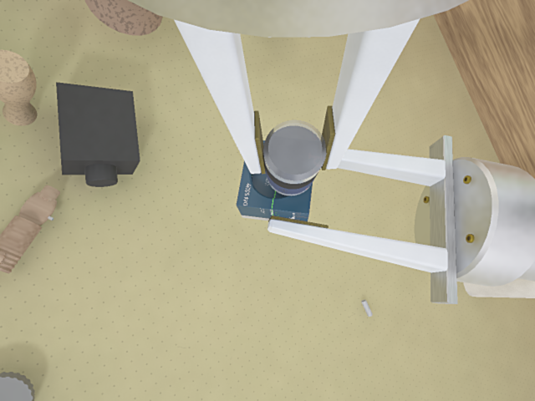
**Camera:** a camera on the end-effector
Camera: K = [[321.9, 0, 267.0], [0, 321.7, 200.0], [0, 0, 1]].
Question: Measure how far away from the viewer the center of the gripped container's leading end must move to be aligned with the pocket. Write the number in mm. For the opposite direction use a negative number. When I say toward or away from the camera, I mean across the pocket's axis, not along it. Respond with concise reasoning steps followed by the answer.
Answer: Leading end at (290, 172), pocket at (275, 173)
Gap along the axis ≈ 3.2 mm
Pushed straight in, it lands at (290, 174)
Its miss has a component of 1.6 px toward the viewer
Scale that way ≈ 1.74 px/mm
Offset = 1.6 / 1.74 = 0.9 mm
Answer: 0.9

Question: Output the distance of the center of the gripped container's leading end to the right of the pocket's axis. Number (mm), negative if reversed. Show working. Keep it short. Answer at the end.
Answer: Leading end at (290, 172), pocket at (275, 173)
Gap along the axis ≈ 3.2 mm
Pushed straight in, it lands at (290, 174)
Its miss has a component of 14.3 px to the right
Scale that way ≈ 1.89 px/mm
Offset = 14.3 / 1.89 = 7.6 mm
Answer: 7.6

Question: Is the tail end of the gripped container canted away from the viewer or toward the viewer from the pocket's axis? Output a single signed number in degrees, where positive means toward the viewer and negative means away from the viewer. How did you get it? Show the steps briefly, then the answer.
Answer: If it were straight, the gripped container would be seen about 23° from end-on
It's seen about 14° from end-on
Its tail end leans 23 - 14 = 9° toward the viewer, so its leading end points away from the viewer
Answer: 9

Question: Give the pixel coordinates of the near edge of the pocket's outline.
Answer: (276, 197)

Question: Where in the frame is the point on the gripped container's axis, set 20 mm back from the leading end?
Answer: (292, 162)

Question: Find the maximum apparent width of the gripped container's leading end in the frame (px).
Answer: 41

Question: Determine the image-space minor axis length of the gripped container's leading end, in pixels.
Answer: 39

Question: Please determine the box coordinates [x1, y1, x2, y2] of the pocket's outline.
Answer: [250, 151, 300, 197]

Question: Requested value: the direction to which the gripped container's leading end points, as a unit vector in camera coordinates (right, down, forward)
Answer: [0.02, 0.15, 0.99]

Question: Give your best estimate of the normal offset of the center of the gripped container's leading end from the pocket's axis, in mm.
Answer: 7.6
